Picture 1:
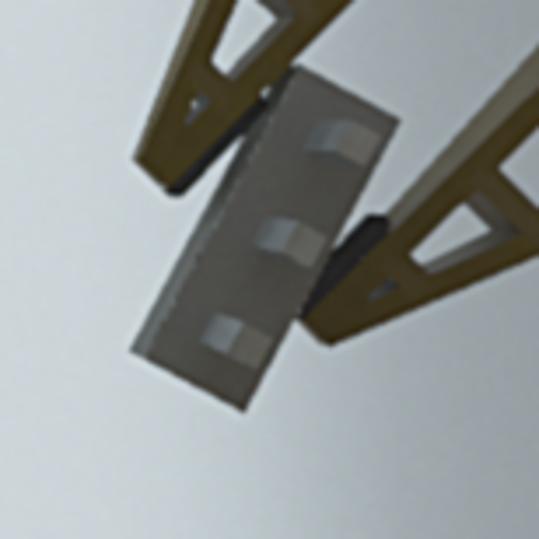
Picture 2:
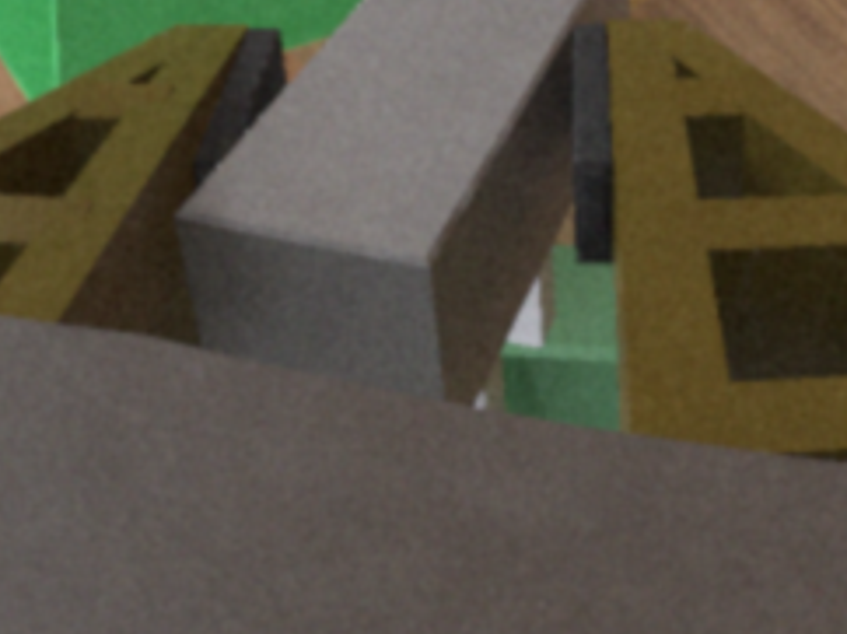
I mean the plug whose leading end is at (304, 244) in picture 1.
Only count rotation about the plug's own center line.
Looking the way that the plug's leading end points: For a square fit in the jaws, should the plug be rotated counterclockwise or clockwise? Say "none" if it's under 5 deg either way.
Counterclockwise

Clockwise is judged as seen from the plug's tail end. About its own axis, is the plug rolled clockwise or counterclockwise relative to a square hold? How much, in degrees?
16 deg clockwise
